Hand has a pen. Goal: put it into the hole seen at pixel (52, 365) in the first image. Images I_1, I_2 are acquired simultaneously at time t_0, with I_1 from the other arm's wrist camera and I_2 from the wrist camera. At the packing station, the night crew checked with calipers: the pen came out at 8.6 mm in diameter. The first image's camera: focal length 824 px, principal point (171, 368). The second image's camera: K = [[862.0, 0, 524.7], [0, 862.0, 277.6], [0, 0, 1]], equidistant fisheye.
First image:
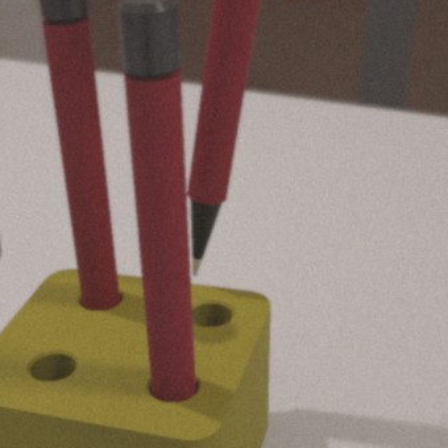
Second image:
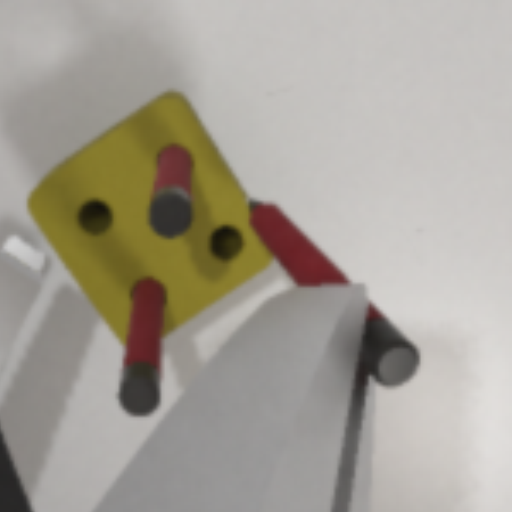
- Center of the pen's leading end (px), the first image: (194, 275)
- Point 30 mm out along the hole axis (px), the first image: (29, 233)
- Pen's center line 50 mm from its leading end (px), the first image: (228, 51)
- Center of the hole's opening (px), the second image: (95, 218)
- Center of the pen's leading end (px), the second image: (248, 198)
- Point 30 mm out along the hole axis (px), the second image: (82, 244)
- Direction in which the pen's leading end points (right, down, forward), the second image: [-0.51, -0.34, 0.79]
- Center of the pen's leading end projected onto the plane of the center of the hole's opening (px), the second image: (248, 197)
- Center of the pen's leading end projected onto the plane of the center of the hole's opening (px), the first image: (194, 281)
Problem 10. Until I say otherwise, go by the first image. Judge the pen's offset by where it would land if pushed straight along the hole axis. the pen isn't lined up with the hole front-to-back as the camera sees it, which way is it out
back, away from the camera
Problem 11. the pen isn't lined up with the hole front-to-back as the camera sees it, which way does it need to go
forward, toward the camera
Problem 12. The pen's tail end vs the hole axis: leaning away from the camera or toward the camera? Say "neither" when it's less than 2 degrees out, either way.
neither
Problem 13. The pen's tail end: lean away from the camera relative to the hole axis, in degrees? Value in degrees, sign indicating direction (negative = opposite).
+1
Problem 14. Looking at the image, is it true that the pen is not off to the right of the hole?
No
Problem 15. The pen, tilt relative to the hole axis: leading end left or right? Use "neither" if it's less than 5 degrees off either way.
Left
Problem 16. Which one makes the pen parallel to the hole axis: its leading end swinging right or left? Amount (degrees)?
Right, 10 degrees
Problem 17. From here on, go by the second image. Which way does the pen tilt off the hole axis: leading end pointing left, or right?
Left
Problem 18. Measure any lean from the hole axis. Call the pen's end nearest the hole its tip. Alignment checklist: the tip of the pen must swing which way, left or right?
right
